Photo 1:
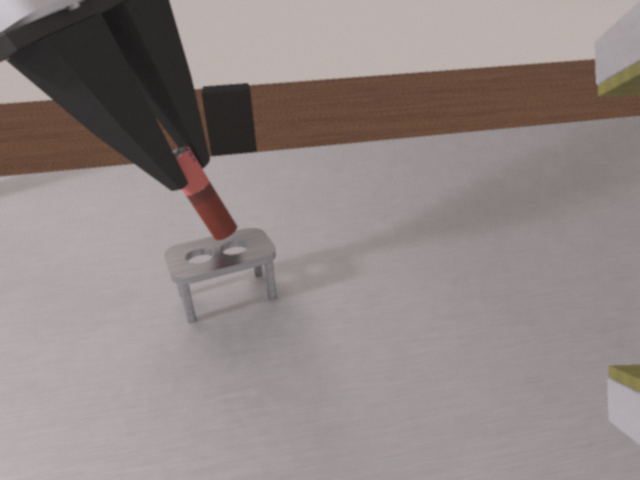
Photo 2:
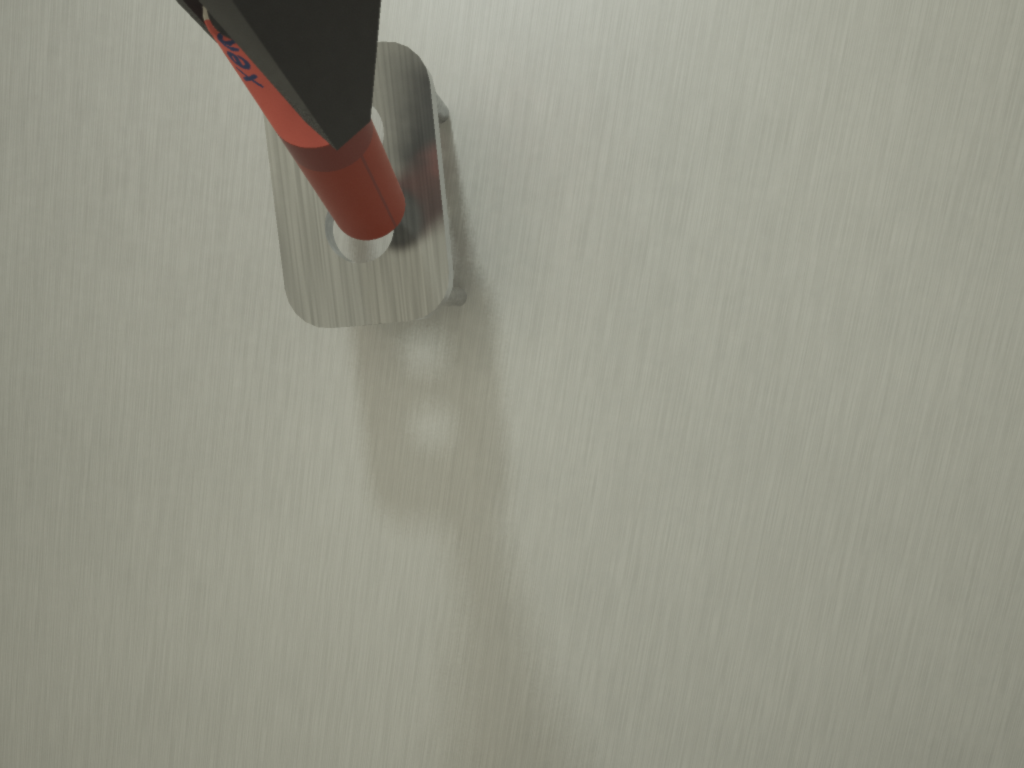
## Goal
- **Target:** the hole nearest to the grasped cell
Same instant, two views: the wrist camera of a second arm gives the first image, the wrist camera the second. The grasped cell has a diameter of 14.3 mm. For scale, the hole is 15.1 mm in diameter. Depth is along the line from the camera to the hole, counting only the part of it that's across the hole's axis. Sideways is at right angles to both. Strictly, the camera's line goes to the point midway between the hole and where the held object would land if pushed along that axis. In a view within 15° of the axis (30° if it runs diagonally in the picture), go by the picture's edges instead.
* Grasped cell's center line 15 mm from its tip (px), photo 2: (346, 164)
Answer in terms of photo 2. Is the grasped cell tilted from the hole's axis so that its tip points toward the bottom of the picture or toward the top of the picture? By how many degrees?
Down, 21 deg
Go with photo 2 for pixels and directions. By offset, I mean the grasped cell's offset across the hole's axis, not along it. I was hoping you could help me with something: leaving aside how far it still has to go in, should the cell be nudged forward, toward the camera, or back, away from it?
back
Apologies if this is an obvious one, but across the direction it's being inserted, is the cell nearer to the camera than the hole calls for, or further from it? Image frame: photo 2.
nearer
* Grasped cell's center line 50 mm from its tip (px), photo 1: (175, 153)
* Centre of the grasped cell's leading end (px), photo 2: (370, 208)
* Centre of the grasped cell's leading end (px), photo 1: (226, 232)
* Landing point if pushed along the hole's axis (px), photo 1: (227, 243)
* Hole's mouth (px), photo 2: (359, 226)
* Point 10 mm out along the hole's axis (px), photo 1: (231, 231)
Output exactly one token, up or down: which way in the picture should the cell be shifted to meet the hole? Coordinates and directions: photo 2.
down
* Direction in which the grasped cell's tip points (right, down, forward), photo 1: [0.39, 0.77, 0.51]
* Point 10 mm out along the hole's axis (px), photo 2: (340, 220)
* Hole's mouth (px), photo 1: (234, 247)
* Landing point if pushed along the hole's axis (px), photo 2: (382, 213)
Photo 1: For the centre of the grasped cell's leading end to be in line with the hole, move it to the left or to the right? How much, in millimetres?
Right, 3.0 mm
